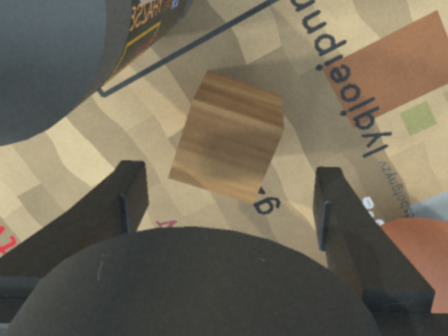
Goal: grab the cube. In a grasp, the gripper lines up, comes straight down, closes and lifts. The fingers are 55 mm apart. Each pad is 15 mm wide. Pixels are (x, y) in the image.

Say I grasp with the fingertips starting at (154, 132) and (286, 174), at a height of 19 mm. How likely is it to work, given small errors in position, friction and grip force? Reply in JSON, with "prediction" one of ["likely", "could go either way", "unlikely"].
{"prediction": "likely"}
